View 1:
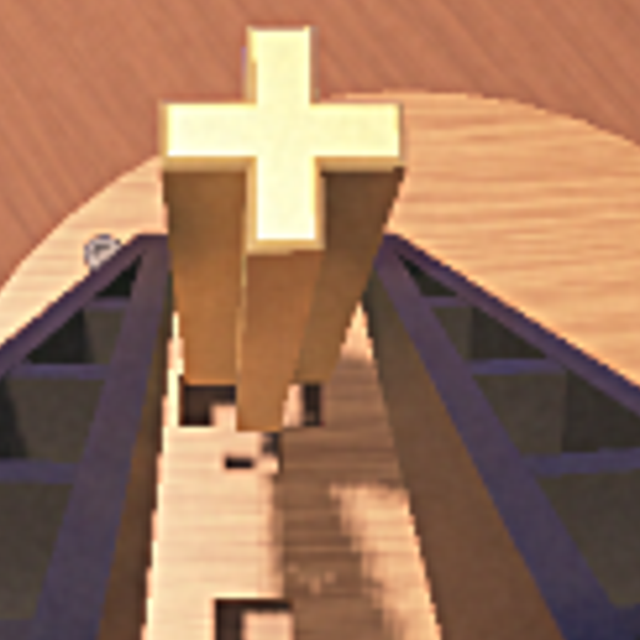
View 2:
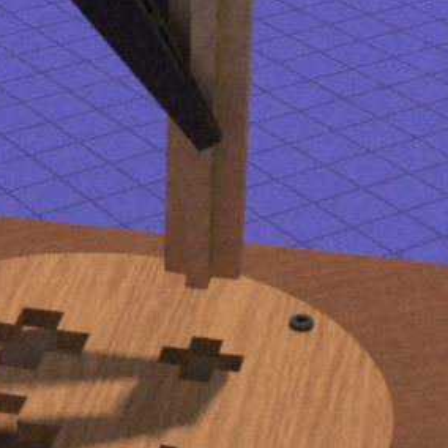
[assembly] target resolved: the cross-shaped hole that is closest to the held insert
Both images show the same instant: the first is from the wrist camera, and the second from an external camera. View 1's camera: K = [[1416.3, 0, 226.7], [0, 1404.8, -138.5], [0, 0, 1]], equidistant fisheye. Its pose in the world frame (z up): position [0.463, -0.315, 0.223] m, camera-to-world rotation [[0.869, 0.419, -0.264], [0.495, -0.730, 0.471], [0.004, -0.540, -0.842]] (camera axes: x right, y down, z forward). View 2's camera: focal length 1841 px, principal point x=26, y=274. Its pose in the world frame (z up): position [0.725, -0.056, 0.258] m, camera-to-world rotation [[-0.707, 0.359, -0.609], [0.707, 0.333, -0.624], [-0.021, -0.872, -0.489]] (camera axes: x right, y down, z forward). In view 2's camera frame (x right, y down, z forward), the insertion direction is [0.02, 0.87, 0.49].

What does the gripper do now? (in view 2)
It's lined up and straight, so guide it straight in.
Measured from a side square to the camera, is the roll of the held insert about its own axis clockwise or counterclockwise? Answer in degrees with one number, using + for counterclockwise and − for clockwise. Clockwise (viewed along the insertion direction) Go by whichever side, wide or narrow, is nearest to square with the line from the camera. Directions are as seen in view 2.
-10
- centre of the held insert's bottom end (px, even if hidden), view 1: x=257, y=364
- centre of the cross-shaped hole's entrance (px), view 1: x=251, y=400
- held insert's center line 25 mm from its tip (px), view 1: x=263, y=313
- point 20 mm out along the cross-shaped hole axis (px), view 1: x=254, y=369
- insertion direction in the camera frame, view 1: [0.00, 0.54, 0.84]
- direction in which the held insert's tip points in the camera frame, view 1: [0.00, 0.54, 0.84]
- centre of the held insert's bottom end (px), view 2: x=203, y=272
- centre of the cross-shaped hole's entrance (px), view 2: x=200, y=359
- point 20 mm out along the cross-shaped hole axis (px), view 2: x=202, y=282
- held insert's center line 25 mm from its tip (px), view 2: x=206, y=170
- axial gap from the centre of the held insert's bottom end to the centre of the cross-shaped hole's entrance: 0.023 m
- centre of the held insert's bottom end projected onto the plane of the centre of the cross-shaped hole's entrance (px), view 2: x=200, y=359
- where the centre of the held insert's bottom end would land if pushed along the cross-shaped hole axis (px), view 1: x=253, y=400
